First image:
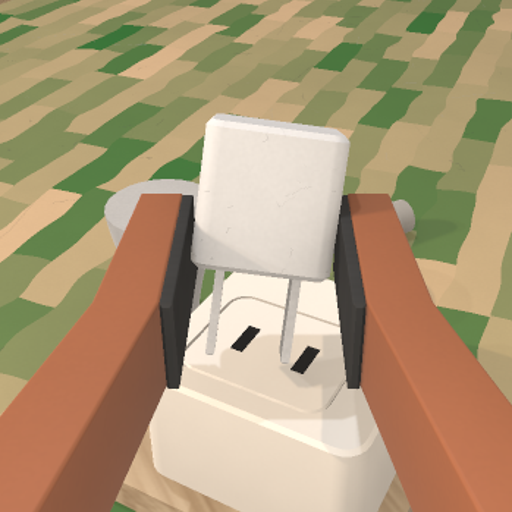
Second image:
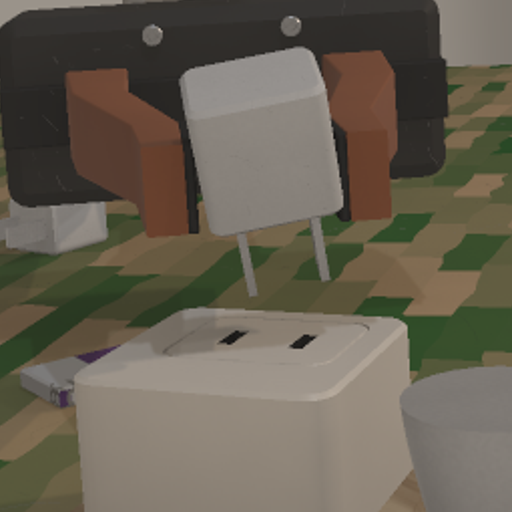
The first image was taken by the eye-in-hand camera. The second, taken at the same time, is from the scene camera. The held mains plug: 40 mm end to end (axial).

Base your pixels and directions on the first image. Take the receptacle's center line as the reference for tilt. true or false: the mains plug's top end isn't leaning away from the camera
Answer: false
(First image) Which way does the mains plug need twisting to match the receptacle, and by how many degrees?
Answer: Clockwise, 28.1°
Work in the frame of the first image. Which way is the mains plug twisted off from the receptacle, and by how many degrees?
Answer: Counterclockwise, 28.1°
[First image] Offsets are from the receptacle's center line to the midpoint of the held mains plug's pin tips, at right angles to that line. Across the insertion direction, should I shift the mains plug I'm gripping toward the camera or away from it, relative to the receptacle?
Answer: I should shift it away from the camera.
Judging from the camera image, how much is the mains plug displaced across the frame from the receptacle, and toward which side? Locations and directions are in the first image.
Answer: 5.0 mm toward the left
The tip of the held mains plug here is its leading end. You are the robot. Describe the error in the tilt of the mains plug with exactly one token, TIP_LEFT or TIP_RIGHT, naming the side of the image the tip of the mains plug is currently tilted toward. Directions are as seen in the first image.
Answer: TIP_LEFT
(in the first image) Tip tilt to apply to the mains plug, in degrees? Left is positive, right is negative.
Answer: -8.0°
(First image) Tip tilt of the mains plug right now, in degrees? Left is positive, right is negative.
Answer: +8.0°
